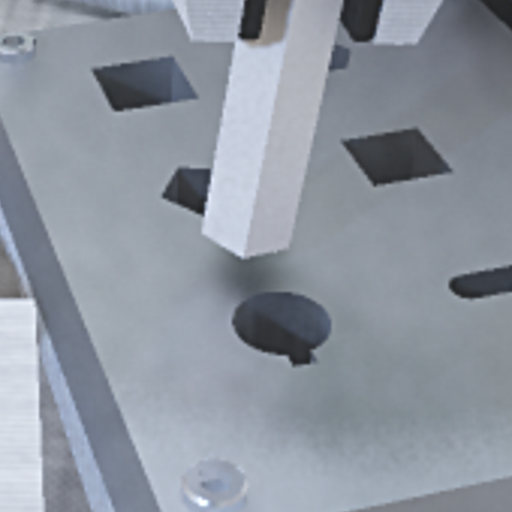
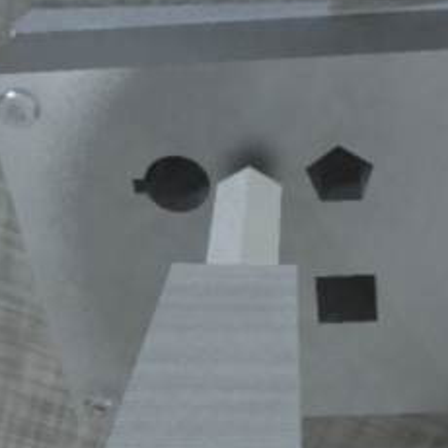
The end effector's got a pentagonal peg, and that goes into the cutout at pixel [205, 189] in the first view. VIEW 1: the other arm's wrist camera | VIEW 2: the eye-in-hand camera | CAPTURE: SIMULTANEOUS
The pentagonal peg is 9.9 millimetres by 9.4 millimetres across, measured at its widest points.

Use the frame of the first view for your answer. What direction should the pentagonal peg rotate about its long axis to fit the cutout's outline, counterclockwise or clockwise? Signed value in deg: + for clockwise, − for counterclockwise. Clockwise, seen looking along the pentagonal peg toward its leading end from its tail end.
-5

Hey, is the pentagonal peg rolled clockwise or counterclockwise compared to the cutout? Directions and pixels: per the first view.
Clockwise

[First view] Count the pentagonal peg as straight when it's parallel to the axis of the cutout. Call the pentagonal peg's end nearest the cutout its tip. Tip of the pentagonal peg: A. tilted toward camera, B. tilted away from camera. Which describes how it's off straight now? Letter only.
A

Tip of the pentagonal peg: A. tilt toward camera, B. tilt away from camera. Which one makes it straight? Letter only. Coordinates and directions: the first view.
B

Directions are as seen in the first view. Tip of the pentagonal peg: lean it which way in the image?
Right

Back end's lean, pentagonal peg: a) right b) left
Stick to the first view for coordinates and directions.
a

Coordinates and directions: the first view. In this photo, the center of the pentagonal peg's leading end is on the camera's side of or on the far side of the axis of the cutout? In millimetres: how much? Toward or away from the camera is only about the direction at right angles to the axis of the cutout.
Camera's side, 13 mm

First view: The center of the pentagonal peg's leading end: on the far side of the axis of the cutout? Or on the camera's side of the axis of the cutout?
Camera's side

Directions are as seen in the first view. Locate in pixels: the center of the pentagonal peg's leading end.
[245, 232]

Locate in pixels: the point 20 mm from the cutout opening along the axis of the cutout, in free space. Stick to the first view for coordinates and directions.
[209, 46]

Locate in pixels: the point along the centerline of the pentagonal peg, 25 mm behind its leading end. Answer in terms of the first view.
[285, 34]

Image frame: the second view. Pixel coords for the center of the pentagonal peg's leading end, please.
[249, 192]

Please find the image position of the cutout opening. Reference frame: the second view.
[340, 176]

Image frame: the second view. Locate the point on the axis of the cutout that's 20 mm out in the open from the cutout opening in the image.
[342, 251]

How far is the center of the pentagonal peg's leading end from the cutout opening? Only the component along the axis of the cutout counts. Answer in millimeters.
4 mm

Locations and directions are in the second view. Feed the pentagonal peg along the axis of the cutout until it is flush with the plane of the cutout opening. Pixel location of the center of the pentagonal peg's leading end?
[251, 181]

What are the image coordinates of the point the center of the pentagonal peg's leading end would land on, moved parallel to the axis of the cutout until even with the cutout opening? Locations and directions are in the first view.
[244, 257]

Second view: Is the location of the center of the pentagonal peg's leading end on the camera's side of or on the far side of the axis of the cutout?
Far side

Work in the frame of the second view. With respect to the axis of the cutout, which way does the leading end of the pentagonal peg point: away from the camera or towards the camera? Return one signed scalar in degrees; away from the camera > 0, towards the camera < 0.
-8

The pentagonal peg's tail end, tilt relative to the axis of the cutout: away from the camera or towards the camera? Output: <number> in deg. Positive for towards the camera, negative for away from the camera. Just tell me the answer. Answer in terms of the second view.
-8
